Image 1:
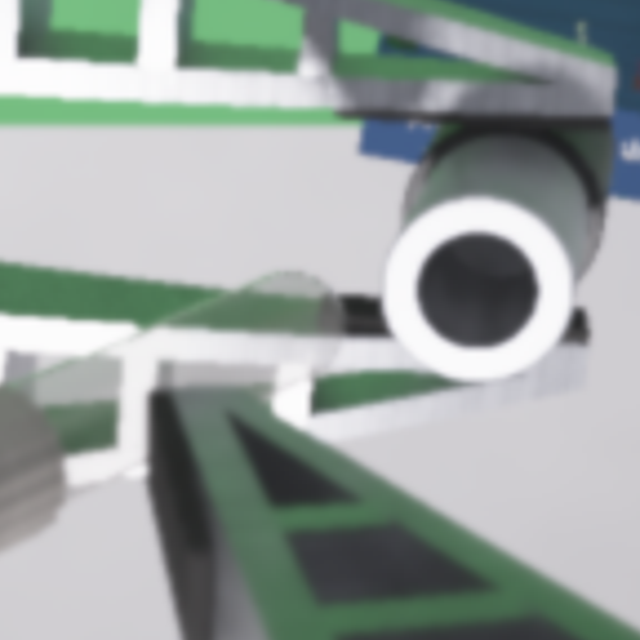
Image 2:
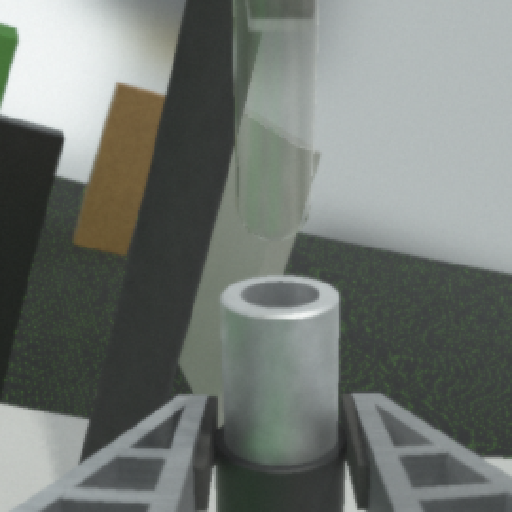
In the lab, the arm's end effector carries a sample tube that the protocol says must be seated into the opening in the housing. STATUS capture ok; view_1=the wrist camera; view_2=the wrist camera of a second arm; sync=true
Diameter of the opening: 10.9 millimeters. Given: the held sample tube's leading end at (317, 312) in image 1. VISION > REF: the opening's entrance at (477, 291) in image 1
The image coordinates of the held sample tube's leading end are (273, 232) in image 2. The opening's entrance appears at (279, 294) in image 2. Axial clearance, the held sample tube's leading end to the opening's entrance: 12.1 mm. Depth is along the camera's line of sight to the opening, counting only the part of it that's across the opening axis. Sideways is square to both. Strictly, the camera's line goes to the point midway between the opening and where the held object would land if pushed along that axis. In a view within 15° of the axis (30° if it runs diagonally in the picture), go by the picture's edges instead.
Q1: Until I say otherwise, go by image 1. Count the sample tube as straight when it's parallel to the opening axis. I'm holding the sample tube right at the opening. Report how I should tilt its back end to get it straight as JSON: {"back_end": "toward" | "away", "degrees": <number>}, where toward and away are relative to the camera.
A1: {"back_end": "toward", "degrees": 8}

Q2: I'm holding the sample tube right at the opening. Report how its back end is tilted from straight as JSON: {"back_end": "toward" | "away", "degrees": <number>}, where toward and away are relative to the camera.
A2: {"back_end": "away", "degrees": 8}

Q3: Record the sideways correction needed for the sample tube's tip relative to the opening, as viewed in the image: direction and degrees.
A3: Left, 20°

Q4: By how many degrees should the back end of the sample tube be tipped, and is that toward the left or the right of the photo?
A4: 20°, toward the right.

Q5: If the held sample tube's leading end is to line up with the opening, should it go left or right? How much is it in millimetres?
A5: right, 11.0 mm

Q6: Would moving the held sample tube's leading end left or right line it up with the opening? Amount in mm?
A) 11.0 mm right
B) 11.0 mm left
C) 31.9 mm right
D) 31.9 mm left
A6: A
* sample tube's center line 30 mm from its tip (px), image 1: (78, 425)
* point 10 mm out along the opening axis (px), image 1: (463, 329)
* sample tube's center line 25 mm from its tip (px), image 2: (275, 42)
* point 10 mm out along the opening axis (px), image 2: (279, 224)
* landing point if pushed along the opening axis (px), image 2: (273, 325)
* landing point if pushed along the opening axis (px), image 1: (344, 268)
